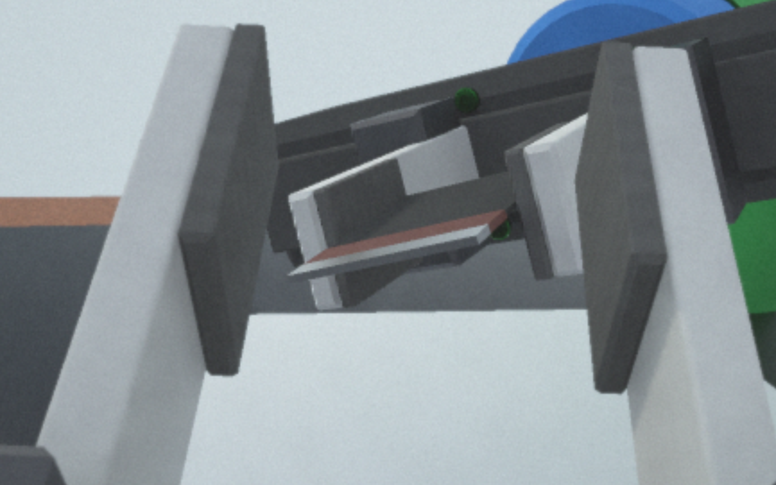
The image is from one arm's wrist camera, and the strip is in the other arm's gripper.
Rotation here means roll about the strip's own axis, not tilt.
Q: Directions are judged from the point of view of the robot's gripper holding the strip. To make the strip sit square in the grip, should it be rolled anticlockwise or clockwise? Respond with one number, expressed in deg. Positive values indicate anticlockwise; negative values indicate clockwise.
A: +2
